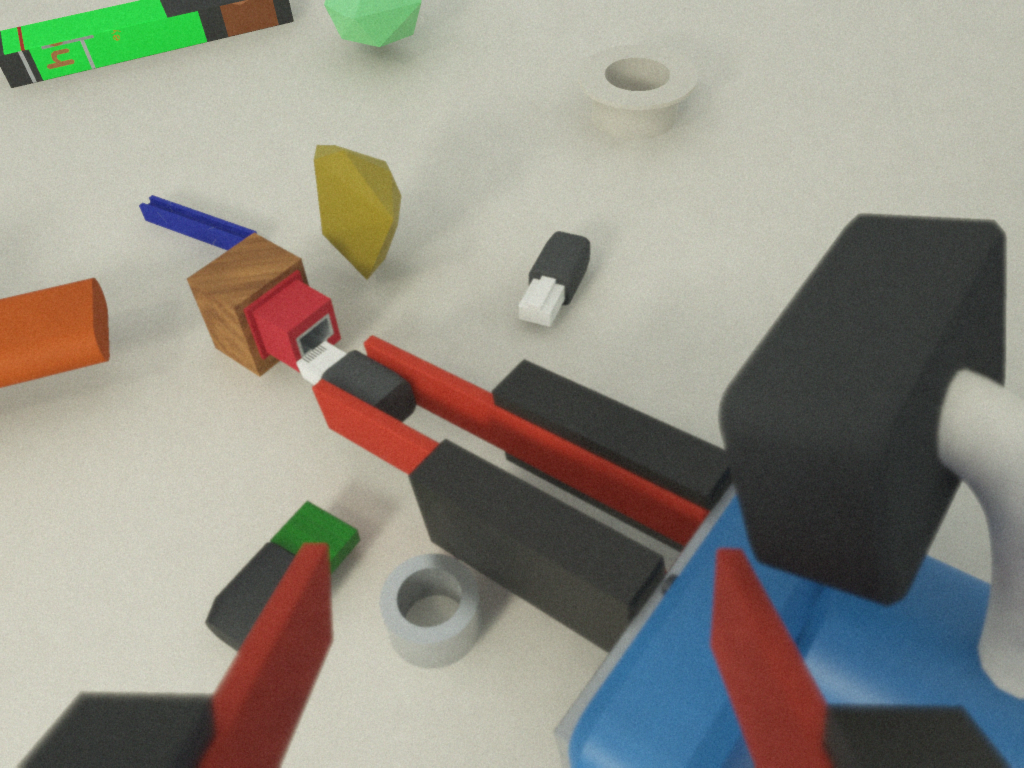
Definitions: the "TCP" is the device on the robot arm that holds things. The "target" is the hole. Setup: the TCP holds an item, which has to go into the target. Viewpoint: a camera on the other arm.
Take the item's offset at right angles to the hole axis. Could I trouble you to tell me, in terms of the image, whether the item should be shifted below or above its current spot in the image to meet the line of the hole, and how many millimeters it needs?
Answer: Above, 6.6 mm
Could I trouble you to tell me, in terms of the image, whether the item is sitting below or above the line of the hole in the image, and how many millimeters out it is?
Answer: Below, 6.6 mm
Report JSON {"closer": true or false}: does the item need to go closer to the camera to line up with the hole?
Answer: {"closer": false}
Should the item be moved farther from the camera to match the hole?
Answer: Yes
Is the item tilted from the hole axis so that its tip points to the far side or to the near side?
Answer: far side
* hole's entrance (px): [315, 336]
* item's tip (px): [313, 359]
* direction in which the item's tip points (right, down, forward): [-0.73, -0.38, 0.56]
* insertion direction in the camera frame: [-0.79, -0.44, 0.42]
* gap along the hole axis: 7.9 mm
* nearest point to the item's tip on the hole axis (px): [332, 346]
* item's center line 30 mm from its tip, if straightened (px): [383, 401]
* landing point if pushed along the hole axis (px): [296, 348]
